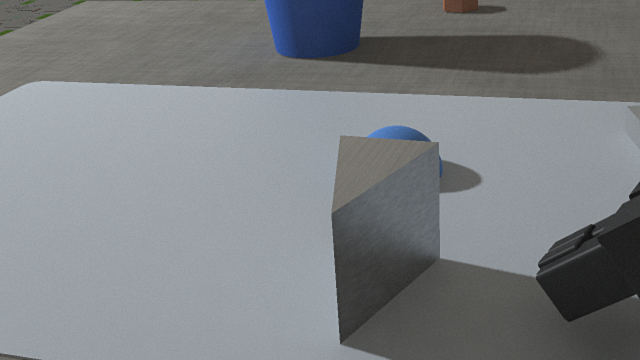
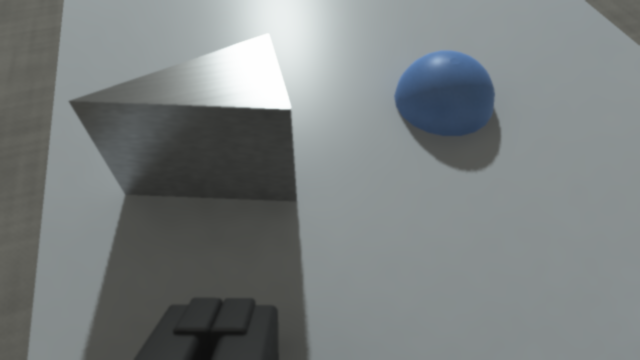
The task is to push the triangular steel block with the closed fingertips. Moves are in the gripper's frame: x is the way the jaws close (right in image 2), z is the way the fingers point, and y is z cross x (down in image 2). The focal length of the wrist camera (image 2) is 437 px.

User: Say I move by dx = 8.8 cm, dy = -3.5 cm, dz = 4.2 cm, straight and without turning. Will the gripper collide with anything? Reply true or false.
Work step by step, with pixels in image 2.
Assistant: Path of the gripper's tip: (224, 332) to (516, 167)
Height above the table: 1.4 cm to 1.4 cm
Nothing is in the way.
Answer: false

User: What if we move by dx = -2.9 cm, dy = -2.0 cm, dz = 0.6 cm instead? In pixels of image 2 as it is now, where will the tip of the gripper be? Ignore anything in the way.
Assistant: (115, 247)
